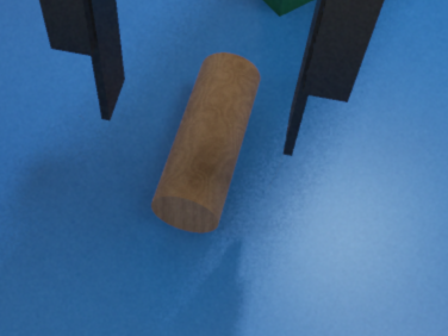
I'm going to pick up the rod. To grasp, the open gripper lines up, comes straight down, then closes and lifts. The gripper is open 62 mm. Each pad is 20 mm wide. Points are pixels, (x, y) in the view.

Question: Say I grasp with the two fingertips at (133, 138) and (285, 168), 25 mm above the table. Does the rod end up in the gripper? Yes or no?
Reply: No
